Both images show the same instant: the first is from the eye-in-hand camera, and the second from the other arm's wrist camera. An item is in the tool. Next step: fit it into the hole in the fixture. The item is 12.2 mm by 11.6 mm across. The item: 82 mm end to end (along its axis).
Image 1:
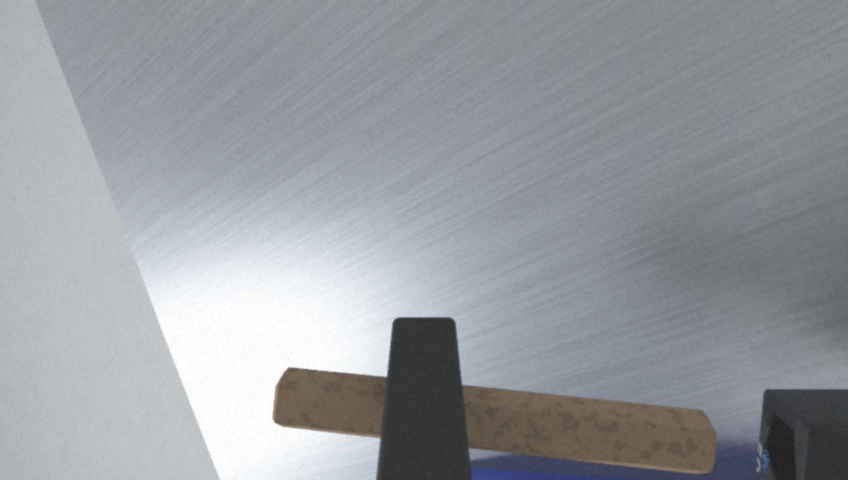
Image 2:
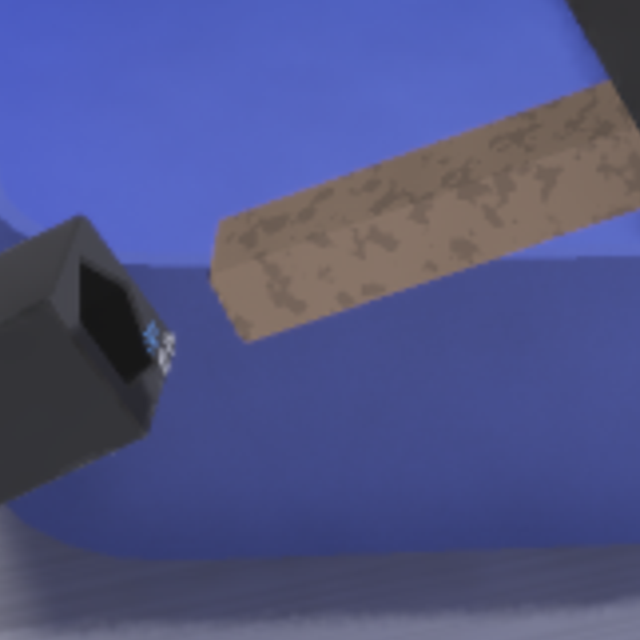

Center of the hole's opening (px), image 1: (779, 450)
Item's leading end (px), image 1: (707, 444)
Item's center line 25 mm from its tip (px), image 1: (574, 430)
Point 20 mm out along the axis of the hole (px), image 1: (671, 450)
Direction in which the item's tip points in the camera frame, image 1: [0.99, 0.09, -0.07]
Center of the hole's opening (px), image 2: (115, 322)
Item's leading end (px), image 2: (235, 286)
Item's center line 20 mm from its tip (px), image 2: (420, 221)
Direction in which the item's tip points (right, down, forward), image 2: [-0.88, 0.26, 0.39]
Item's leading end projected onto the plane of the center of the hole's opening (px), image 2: (127, 338)
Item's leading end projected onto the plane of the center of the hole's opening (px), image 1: (774, 444)

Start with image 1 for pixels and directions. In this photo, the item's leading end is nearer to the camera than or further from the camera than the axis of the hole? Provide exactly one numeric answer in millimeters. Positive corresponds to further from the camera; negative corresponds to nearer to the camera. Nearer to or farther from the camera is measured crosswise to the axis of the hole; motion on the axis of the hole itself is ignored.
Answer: 1.8

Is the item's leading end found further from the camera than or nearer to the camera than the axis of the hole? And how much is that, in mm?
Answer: Further, 1.8 mm

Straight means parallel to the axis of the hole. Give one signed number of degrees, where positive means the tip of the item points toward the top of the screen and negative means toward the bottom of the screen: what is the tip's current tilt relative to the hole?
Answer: -6

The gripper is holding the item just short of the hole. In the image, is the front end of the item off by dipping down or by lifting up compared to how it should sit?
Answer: down

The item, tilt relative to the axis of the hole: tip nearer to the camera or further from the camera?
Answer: Nearer

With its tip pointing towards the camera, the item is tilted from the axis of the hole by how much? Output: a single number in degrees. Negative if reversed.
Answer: 2
